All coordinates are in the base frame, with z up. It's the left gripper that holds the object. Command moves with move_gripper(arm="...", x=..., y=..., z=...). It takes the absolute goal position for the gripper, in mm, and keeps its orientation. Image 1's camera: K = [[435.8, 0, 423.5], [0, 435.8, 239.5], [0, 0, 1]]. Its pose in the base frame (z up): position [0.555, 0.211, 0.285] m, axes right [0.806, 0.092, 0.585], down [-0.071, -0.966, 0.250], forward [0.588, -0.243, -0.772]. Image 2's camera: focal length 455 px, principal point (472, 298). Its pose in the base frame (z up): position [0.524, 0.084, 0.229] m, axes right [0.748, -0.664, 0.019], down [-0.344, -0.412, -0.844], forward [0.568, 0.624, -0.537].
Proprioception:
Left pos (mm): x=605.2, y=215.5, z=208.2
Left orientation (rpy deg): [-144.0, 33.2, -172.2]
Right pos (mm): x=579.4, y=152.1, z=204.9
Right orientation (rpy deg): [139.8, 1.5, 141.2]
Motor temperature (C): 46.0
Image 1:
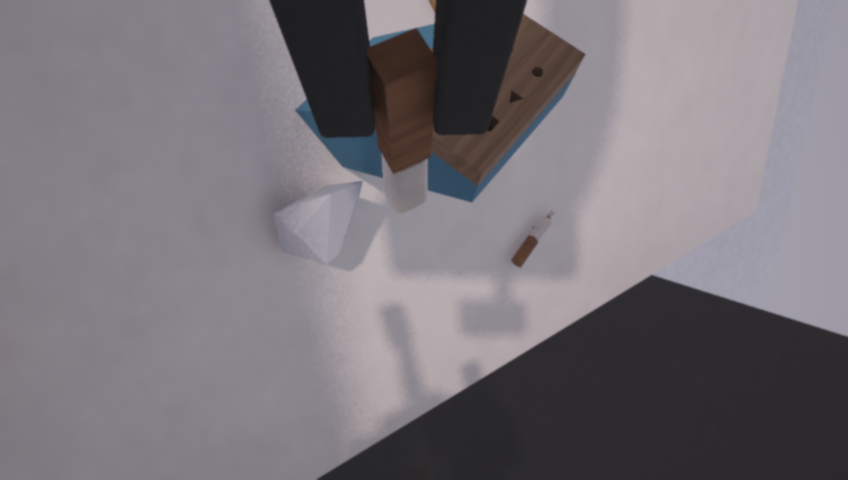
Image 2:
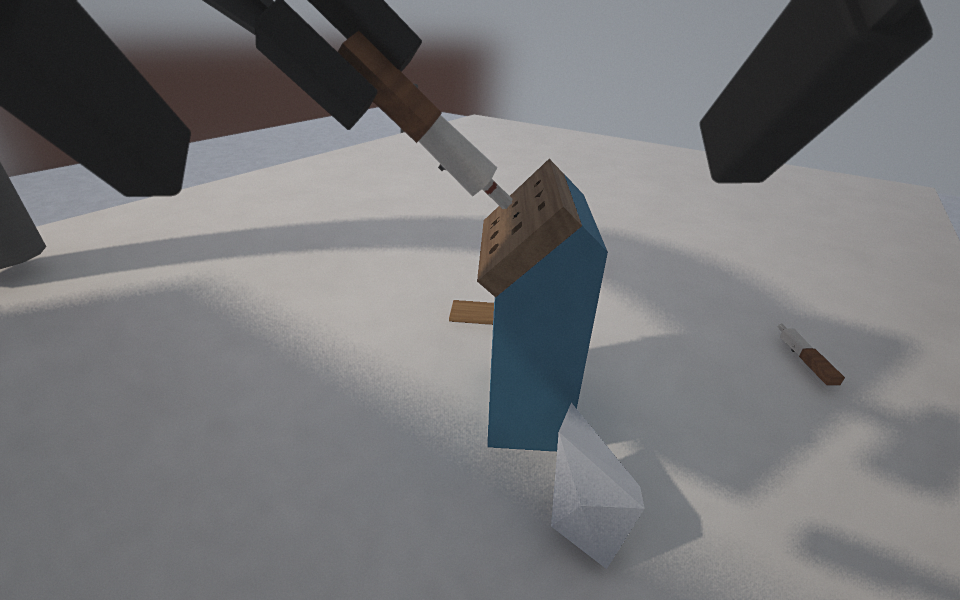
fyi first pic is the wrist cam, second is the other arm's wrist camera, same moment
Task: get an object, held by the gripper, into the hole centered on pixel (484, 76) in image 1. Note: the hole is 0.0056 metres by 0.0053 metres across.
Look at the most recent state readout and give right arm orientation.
[139.8, 1.5, 141.2]
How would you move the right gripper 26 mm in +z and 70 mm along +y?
move_gripper(arm="right", x=579.4, y=222.1, z=230.9)
